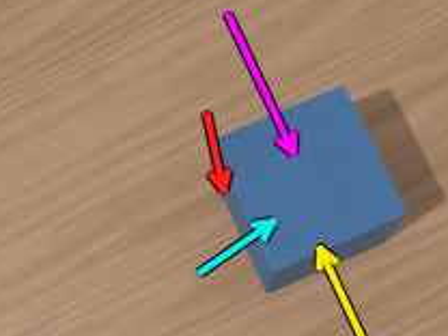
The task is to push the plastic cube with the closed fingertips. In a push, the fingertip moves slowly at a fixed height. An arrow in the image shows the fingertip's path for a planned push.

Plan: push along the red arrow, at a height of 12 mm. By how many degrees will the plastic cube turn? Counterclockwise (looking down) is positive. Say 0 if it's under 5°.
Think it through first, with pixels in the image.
The push goes from (206, 114) to (223, 189).
In the image, it goes mostly down.
The center of mass is at (303, 194). Projected to the push's height, it's at (301, 202).
The push's line passes left of the center of mass.
Pushing down, left of the center of mass, turns it counterclockwise.
Answer: 33
